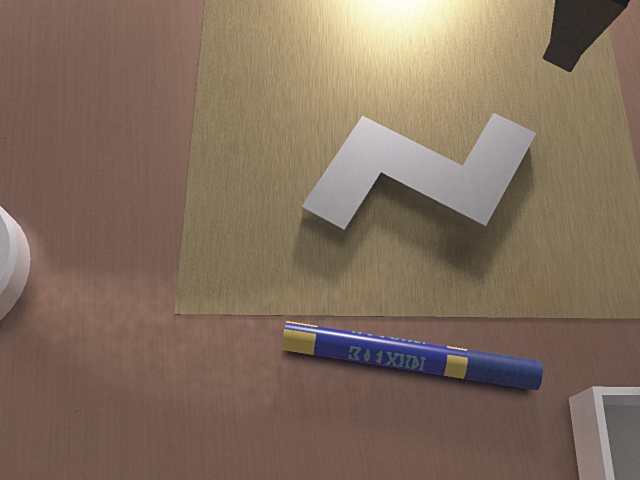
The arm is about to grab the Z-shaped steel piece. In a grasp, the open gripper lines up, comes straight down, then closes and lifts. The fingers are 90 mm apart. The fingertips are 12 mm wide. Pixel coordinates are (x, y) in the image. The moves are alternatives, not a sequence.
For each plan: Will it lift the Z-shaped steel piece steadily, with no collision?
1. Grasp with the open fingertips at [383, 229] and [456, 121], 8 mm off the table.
Yes
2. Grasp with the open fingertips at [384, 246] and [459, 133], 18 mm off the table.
No
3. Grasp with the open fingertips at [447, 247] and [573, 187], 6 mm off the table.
No
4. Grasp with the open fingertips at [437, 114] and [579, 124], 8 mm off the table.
No
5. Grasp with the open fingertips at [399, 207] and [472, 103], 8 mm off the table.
Yes
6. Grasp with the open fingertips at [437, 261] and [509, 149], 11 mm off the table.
No
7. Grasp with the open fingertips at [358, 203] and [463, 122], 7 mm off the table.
No
